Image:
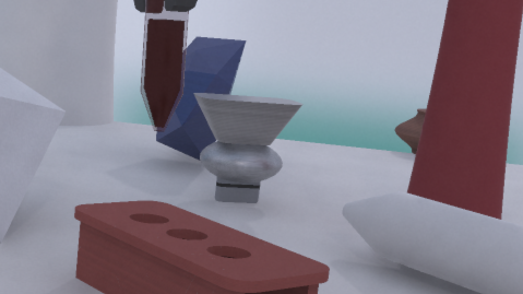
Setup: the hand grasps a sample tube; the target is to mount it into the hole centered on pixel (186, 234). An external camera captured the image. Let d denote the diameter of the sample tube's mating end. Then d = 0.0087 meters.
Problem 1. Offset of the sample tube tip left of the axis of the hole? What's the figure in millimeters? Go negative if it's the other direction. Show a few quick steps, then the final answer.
Bottom at (159, 131), hole at (186, 234)
Gap along the axis ≈ 25.2 mm
Pushed straight in, it lands at (147, 251)
Its miss has a component of 37.5 px left
Scale that way ≈ 4.64 px/mm
Offset = 37.5 / 4.64 = 8.1 mm
Final answer: 8.1
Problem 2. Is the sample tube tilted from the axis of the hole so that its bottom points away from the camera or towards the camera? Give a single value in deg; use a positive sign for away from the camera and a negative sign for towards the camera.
-4
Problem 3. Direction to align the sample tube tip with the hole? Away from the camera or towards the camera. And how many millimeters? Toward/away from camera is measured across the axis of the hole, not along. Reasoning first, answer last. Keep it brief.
Bottom at (159, 131), hole at (186, 234)
Gap along the axis ≈ 25.2 mm
Pushed straight in, it lands at (147, 251)
Its miss has a component of 21.0 px towards the camera
Scale that way ≈ 1.19 px/mm
Offset = 21.0 / 1.19 = 17.6 mm
Final answer: 17.6 mm away
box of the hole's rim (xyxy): [165, 228, 207, 240]
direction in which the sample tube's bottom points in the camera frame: [-0.06, 0.99, 0.13]
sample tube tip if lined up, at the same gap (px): (198, 123)
